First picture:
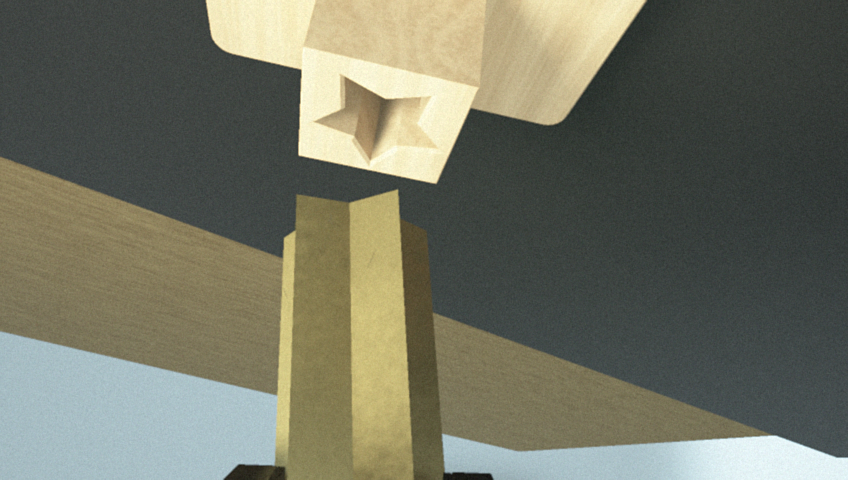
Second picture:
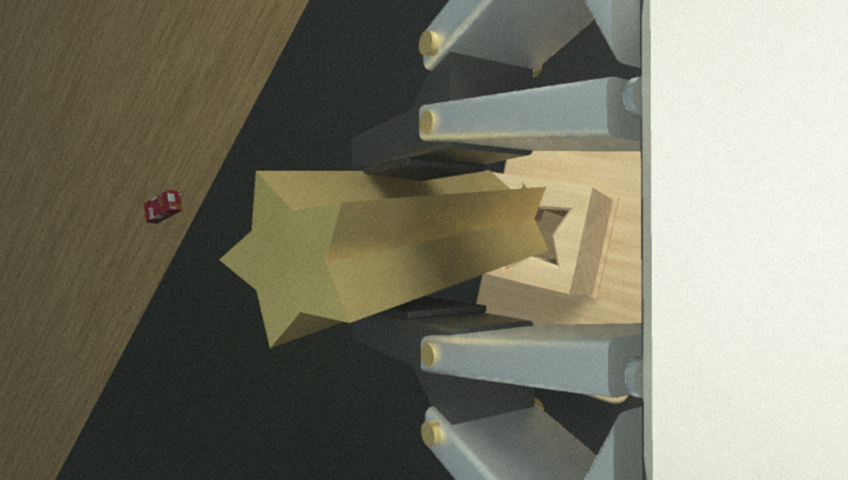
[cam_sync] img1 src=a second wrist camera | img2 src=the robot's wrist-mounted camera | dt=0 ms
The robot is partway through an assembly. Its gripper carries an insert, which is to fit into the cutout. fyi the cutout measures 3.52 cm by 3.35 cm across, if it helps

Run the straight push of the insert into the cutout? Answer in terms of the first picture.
No. Tilt the insert's back end 10 degrees left, pivoting on its tip. Roll it 11 degrees clockwise, as seen from its back end. Move the insert 2.0 mm right and 4.1 mm to the far side. Then guide it straight in.
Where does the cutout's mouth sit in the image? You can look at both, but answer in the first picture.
(379,126)
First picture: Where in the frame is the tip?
(353,223)
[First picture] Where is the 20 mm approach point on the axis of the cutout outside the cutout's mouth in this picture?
(368,189)
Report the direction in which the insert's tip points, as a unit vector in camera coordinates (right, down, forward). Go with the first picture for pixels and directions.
[-0.07, -0.90, 0.43]
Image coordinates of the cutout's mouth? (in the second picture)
(526,230)
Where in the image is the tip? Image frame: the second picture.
(506,219)
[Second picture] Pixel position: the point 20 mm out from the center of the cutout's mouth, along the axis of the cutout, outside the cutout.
(508,226)
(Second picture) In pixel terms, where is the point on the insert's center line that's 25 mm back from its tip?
(475,225)
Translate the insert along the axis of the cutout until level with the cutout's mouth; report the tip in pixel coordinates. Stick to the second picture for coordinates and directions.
(536,227)
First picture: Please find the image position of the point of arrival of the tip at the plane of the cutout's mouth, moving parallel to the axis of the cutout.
(373,114)
